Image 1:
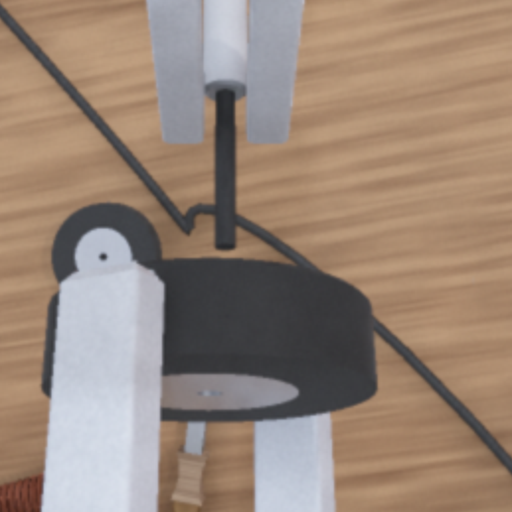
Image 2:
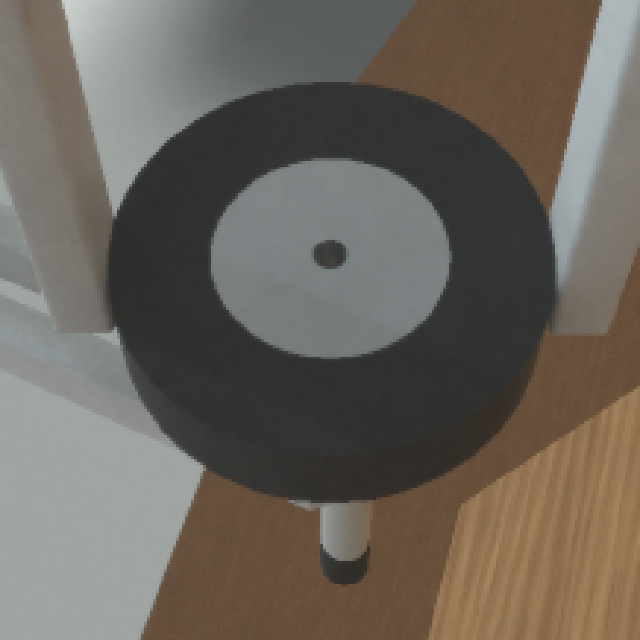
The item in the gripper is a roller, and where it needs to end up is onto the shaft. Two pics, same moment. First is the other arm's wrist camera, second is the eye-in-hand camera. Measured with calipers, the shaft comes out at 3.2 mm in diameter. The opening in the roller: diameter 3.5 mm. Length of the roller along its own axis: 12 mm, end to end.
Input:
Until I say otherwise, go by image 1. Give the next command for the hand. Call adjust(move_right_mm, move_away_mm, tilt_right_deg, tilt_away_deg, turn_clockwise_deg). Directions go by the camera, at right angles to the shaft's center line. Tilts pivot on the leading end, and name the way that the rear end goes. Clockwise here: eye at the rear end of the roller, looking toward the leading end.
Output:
adjust(2.1, 1.6, 0, 0, 0)
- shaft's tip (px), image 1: (225, 247)
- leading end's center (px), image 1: (210, 309)
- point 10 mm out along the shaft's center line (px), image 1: (225, 313)
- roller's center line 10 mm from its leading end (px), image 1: (209, 381)
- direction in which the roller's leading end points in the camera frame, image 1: [0.00, -0.90, 0.44]
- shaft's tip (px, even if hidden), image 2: (350, 351)
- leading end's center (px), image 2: (330, 315)
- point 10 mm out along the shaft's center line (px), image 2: (352, 305)
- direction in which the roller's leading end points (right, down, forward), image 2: [0.03, 0.47, 0.88]
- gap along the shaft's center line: 9.8 mm
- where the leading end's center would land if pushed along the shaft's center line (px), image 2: (329, 359)
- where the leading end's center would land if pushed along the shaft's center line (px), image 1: (210, 243)
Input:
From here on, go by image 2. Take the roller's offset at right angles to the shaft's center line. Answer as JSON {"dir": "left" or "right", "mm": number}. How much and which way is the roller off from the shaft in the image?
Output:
{"dir": "left", "mm": 2.4}
